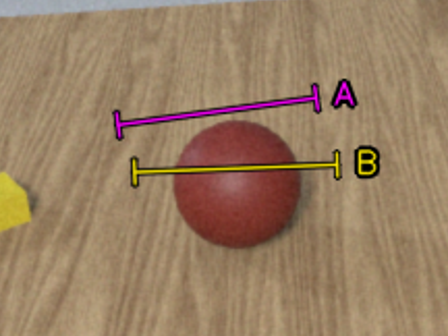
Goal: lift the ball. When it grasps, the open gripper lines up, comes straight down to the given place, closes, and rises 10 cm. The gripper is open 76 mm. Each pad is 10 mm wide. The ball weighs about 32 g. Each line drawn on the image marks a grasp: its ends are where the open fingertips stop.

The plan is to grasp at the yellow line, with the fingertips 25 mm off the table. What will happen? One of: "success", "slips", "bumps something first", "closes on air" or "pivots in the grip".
success
